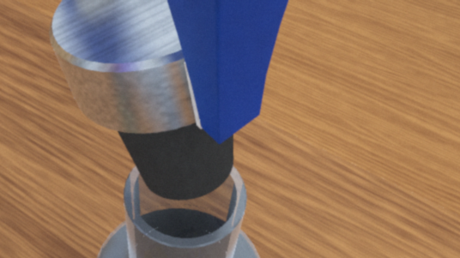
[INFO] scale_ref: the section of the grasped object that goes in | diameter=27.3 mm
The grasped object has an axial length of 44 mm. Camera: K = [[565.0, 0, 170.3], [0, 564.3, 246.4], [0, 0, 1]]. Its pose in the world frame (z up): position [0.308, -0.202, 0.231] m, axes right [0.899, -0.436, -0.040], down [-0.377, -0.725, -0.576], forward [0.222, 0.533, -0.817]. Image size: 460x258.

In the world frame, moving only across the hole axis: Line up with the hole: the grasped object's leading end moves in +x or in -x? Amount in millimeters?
0.0 mm
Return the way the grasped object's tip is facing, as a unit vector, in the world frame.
[0.14, -0.09, -0.99]
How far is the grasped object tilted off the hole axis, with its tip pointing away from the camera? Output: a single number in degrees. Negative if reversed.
-7
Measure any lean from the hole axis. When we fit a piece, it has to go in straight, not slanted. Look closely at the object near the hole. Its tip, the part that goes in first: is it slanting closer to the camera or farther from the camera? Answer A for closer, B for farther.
A
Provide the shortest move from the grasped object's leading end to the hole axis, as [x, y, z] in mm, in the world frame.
[0.0, 0.0, 0.0]
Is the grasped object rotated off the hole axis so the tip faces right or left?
right
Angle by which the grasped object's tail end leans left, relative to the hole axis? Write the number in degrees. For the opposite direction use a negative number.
13
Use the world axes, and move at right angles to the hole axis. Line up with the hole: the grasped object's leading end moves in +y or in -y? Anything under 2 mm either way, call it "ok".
ok
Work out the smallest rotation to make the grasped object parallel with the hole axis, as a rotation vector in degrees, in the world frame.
[13, 8, 1]
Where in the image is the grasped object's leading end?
(187, 164)
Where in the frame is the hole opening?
(185, 193)
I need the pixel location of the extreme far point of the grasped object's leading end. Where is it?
(191, 132)
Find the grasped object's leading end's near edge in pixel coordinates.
(183, 200)
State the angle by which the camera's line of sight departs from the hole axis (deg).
34°
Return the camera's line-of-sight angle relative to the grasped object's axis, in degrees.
45°
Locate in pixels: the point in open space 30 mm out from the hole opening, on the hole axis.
(191, 116)
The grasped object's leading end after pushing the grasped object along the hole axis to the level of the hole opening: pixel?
(185, 193)
